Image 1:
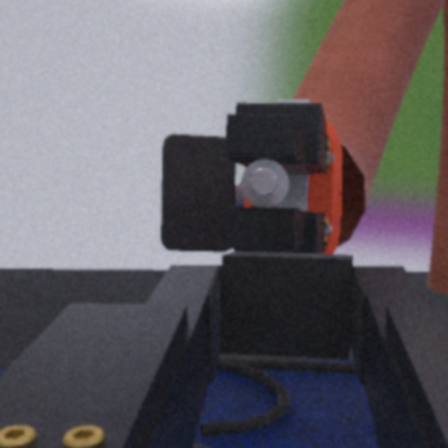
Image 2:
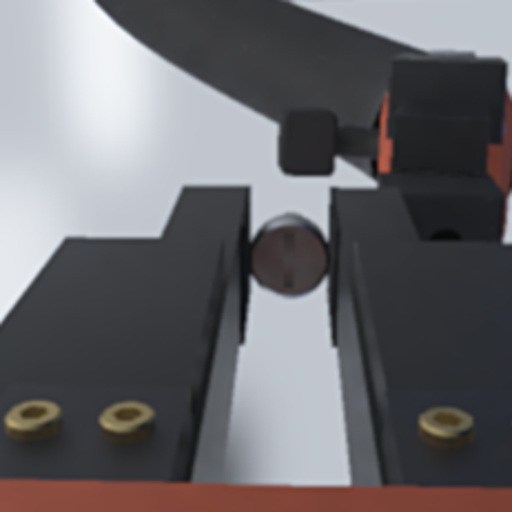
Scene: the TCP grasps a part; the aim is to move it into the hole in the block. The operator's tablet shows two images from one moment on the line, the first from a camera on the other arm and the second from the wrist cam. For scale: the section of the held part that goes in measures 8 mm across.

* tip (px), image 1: x=263, y=181
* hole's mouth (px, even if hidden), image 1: x=274, y=299
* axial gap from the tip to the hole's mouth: 1 mm
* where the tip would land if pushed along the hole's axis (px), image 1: x=263, y=181
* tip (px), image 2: x=291, y=229
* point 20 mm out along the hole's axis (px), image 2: x=461, y=281
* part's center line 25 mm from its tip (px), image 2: x=289, y=255
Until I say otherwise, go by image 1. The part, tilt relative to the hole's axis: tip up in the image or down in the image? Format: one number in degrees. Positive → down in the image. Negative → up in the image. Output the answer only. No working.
1
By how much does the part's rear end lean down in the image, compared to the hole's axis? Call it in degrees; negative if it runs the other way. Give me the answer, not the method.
-1
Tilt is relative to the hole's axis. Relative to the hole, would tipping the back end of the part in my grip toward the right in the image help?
Yes
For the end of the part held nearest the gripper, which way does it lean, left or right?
left
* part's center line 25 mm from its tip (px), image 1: x=265, y=183
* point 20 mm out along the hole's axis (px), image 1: x=282, y=291
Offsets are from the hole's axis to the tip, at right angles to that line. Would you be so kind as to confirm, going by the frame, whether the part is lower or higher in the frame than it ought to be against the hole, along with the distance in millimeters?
Higher, 34 mm
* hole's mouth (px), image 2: x=445, y=246
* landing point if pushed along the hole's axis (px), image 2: x=291, y=228
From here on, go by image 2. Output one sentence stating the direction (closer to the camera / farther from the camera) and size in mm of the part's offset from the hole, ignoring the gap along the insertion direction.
The part is 12 mm closer to the camera.
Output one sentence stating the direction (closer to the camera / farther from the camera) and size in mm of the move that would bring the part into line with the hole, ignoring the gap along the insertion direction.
Move it 12 mm farther from the camera.
